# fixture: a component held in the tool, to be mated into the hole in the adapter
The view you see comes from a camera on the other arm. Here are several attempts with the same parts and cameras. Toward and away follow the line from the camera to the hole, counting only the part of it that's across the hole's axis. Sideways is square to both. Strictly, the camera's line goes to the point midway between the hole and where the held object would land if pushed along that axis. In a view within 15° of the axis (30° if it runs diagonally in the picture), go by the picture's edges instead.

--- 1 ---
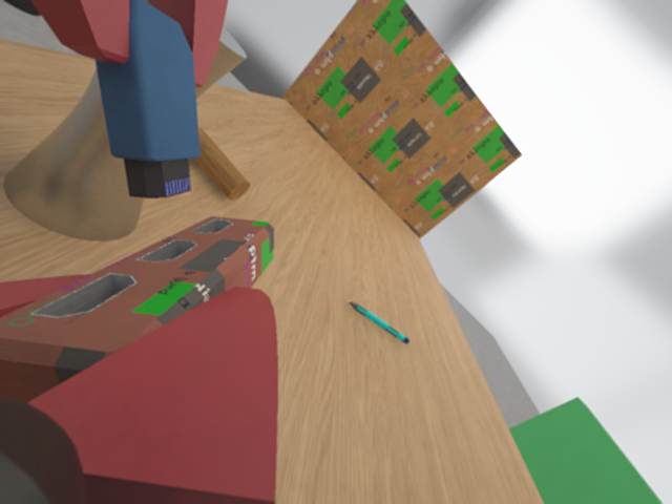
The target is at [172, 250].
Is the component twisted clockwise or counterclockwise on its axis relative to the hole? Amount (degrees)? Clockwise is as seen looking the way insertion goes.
0°

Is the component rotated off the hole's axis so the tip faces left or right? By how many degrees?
0°

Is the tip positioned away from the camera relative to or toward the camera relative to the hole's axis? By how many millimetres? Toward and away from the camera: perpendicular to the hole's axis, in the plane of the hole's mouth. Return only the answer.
0.0 mm

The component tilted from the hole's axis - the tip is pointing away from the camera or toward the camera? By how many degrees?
0°

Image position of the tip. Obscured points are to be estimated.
[165, 193]

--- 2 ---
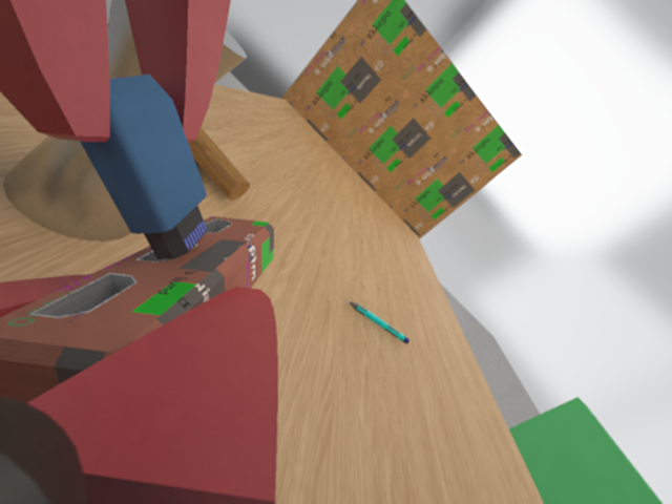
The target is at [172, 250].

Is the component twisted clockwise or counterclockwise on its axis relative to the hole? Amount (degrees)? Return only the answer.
0°

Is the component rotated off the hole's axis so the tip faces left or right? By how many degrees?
right, 16°

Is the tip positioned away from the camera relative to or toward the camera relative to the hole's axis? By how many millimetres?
toward, 2.4 mm

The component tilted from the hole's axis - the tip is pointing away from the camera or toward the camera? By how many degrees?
away, 7°

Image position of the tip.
[186, 242]

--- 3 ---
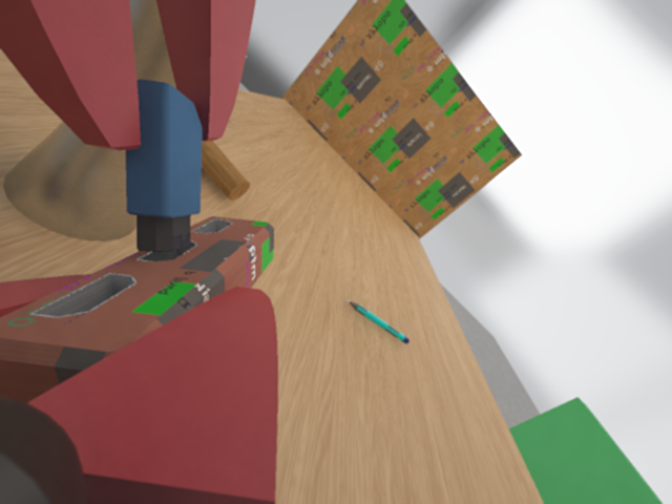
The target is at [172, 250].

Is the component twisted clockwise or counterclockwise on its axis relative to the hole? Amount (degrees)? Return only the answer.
counterclockwise, 9°

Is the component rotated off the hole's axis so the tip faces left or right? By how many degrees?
left, 6°

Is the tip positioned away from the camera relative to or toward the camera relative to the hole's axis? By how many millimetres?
toward, 1.4 mm

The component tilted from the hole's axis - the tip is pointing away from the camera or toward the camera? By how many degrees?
toward, 9°

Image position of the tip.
[168, 246]

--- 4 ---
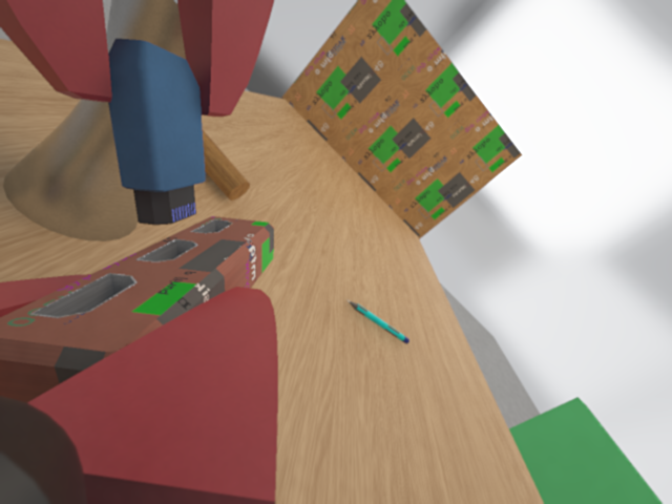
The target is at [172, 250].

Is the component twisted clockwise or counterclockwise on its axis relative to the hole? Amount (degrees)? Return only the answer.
clockwise, 1°

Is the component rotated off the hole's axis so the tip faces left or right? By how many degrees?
0°

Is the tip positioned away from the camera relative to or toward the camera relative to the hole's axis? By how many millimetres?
away, 1.5 mm

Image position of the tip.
[172, 217]

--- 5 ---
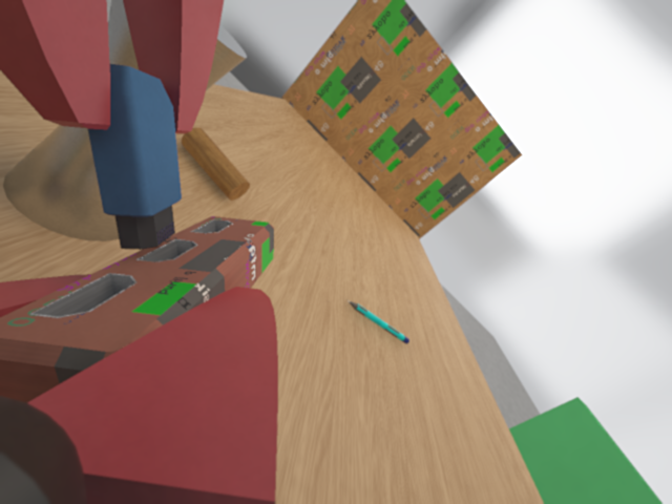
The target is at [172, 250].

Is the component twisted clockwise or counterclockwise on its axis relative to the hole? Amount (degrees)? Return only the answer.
counterclockwise, 11°

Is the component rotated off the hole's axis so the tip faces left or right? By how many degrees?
0°

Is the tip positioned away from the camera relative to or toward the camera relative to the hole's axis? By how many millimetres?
toward, 0.1 mm

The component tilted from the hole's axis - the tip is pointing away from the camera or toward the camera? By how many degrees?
0°

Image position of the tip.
[152, 239]

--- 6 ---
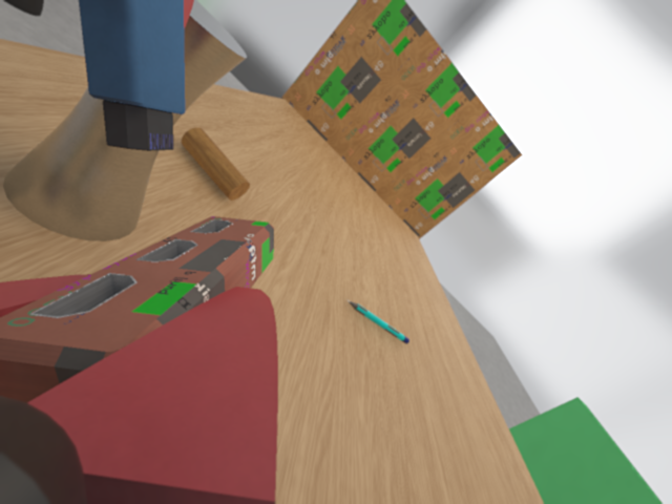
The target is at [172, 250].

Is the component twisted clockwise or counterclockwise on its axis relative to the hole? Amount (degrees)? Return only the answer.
counterclockwise, 6°

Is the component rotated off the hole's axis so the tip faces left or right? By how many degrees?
left, 4°

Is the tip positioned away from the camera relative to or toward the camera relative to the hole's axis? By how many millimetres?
toward, 1.8 mm

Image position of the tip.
[146, 148]

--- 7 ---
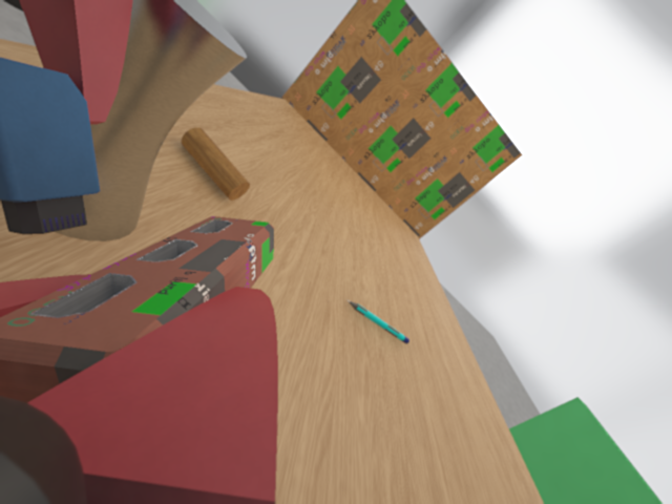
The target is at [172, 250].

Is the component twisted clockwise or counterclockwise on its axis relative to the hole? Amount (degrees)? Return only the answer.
clockwise, 7°

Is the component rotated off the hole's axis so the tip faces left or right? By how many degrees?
left, 2°

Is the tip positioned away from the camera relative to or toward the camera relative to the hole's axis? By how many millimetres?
away, 21.4 mm

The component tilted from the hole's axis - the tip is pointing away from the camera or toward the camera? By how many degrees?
toward, 1°

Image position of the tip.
[55, 227]
